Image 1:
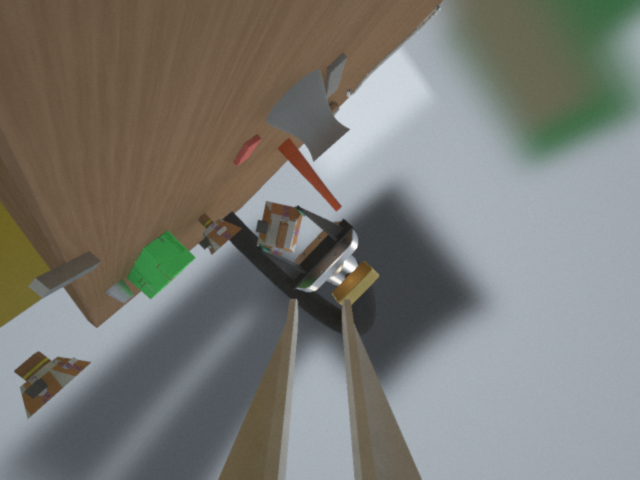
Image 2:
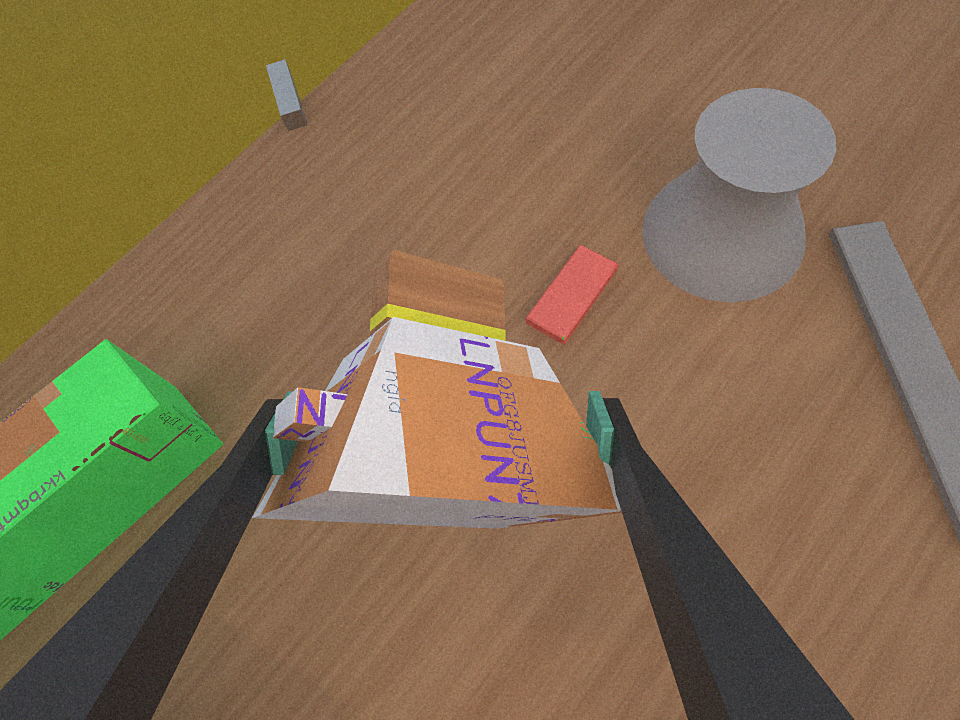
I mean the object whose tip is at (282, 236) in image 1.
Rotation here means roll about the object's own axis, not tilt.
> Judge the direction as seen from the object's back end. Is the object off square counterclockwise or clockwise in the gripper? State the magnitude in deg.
31° clockwise

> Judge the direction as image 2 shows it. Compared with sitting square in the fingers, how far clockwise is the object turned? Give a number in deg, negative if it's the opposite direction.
+31

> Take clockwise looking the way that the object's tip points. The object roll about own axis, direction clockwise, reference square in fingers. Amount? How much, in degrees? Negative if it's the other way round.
+31
